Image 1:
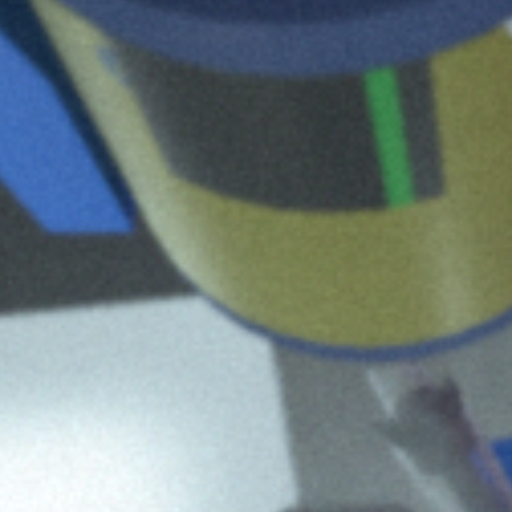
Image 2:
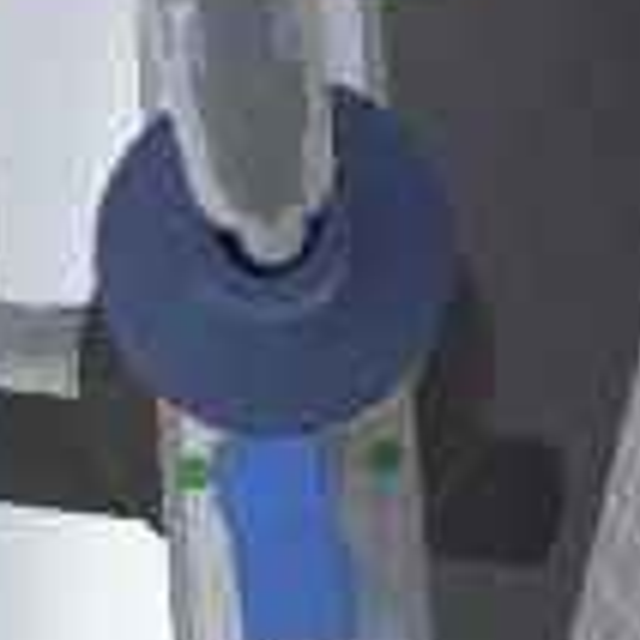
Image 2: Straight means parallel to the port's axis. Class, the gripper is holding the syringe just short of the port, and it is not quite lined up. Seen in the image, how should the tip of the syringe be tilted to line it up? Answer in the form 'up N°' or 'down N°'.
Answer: up 9°

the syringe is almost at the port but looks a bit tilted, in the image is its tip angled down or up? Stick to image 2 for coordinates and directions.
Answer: its tip is angled down.

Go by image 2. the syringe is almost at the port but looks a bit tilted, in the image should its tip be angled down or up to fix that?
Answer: its tip should be angled up.

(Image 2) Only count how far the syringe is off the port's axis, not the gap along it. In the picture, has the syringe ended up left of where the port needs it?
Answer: No

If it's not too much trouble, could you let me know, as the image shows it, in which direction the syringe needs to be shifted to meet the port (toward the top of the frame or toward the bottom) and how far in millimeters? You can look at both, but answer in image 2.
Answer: Toward the top of the frame, 4 mm

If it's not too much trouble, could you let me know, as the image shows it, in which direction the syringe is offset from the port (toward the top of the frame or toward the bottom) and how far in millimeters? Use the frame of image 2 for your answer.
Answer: Toward the bottom of the frame, 4 mm

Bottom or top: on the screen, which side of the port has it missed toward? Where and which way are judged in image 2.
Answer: bottom
